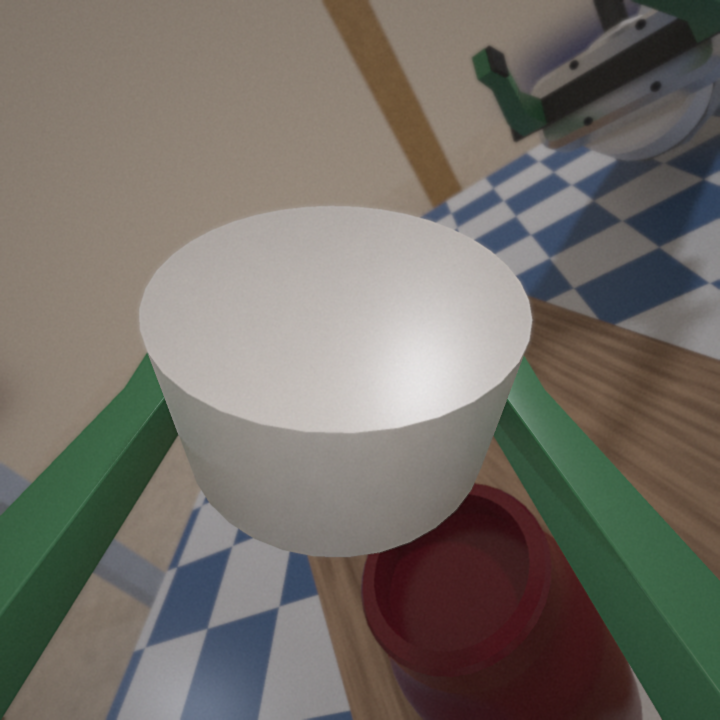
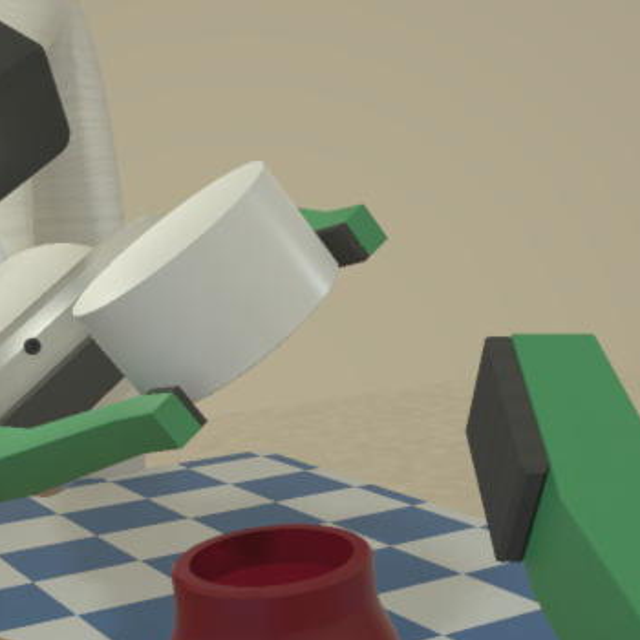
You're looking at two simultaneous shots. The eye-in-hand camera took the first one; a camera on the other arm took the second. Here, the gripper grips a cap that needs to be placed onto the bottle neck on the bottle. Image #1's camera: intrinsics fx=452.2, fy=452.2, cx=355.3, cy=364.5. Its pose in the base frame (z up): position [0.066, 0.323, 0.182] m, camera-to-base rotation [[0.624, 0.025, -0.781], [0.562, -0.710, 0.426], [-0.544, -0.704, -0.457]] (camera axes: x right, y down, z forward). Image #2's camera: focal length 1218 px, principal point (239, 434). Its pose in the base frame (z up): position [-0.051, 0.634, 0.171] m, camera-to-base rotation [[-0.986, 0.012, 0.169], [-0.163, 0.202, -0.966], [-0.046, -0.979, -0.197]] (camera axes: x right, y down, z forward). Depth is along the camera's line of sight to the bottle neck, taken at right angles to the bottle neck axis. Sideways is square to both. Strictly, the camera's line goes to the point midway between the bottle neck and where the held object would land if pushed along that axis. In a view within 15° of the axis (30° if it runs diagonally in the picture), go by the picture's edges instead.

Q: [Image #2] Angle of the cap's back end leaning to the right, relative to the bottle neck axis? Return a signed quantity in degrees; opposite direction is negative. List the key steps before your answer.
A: Leading end at (242, 334)
20 mm back along its center line: (190, 268)
If it were straight, that would be at (233, 249)
The difference has a component of 44.4 px to the left
At about 4.31 px/mm, that's 44.4 / 4.31 = 10.3 mm
Its back end leans asin(10.3 / 20) = 31° that way, so its leading end points to the right
So: -31
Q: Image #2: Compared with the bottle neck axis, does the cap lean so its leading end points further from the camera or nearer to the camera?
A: Further
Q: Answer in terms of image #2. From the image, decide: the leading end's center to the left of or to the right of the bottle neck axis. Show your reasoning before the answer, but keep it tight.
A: Leading end at (242, 334), bottle neck at (271, 555)
Gap along the axis ≈ 55.4 mm
Pushed straight on, it lands at (267, 555)
Its miss has a component of 4.0 px to the left
Scale that way ≈ 4.05 px/mm
Offset = 4.0 / 4.05 = 1.0 mm
So: Left
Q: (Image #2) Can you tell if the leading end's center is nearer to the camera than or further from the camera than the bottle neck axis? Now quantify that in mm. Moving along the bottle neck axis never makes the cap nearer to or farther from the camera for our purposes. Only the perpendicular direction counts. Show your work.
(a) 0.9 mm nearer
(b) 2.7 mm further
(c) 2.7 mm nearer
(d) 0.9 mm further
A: Image #2: leading end at (242, 334), bottle neck at (271, 555)
Image #1: leading end at (338, 414), bottle neck at (446, 562)
Let g be the gap along the axis, d the offset away from image #2's camera, and s the offset to the right in image #2
s ≈ -1.0 mm
In image #2 it looks 52.5 mm out along the axis: 0.94 g + 0.34 d = 52.5
In image #1 it looks -0.2 mm across the axis (right is positive): -0.82 d - 0.57 s = -0.2
Solving: g = 55.5 mm, d = 0.9 mm
So: d
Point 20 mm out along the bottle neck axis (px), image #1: (413, 516)
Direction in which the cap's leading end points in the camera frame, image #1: [-0.03, 0.73, 0.68]
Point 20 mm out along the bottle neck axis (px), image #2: (262, 478)
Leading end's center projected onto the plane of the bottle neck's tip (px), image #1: (448, 566)
